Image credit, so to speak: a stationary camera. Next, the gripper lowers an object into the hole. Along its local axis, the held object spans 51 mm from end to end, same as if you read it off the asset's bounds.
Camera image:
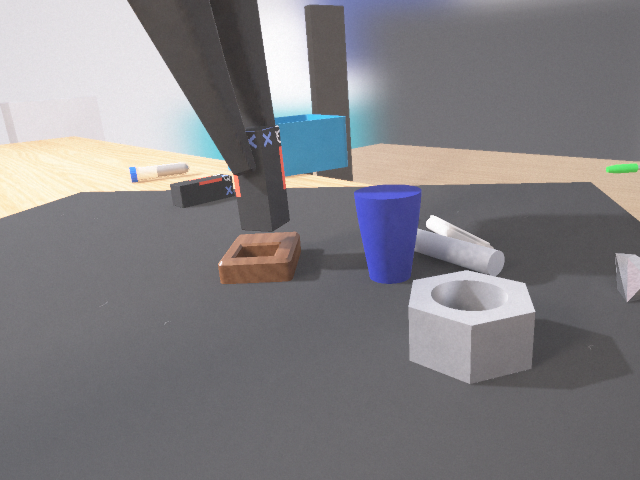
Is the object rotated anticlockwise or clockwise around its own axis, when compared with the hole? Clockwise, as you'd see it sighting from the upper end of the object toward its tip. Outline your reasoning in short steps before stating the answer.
Across its tip, its midline runs from [251, 224] to [280, 226]
Matched to the hole, that would run from [249, 226] to [282, 224]
So it's rolled about 22° clockwise
Final answer: Clockwise

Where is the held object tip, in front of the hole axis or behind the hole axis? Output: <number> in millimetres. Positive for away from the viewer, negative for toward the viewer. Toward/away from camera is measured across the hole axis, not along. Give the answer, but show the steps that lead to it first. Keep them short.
Tip at [266, 225], hole at [257, 249]
Gap along the axis ≈ 10.4 mm
Pushed straight in, it lands at [268, 244]
Its miss has a component of 4.0 px away from the viewer
Scale that way ≈ 0.58 px/mm
Offset = 4.0 / 0.58 = 6.9 mm
Final answer: 6.9

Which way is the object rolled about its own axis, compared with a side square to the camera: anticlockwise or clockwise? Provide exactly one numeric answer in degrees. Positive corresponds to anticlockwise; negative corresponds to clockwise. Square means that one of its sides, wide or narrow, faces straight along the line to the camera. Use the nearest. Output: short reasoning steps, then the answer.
Across its tip, its midline runs from [251, 224] to [280, 226]
Square to the camera, that would run from [249, 227] to [282, 223]
So it's rolled about 33° clockwise
Final answer: -33

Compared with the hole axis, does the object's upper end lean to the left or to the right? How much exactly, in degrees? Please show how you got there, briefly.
Tip at [266, 225]
50 mm back along its center line: [253, 129]
If it were straight, that would be at [255, 129]
The difference has a component of 2.1 px to the left
At about 2.02 px/mm, that's 2.1 / 2.02 = 1.0 mm
Its upper end leans asin(1.0 / 50) = 1° that way, so its tip points to the right
Final answer: Left, 1 degree
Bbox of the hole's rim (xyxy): [233, 242, 278, 257]
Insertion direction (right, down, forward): [0.07, 0.95, 0.31]
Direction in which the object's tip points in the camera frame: [0.09, 0.94, 0.33]
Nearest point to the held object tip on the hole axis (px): [254, 230]
